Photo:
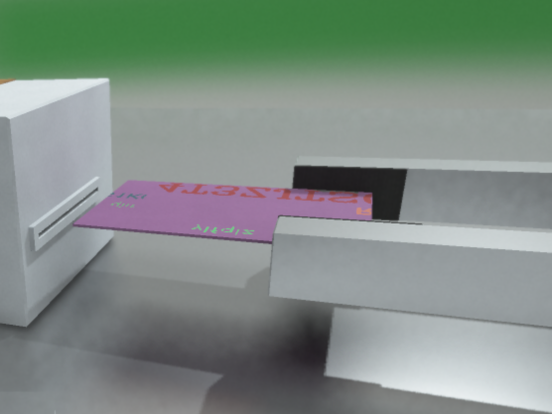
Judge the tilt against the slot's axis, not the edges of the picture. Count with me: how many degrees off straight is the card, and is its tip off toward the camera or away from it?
1.7 degrees, away from the camera.
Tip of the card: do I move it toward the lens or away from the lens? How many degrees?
Toward the lens, 1.7°
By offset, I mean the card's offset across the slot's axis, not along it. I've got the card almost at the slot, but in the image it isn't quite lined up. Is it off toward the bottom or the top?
top
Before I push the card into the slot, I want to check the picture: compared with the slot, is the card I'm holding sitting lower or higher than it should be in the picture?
higher
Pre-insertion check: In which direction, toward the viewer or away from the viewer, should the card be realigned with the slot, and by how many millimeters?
Toward the viewer, 8 mm
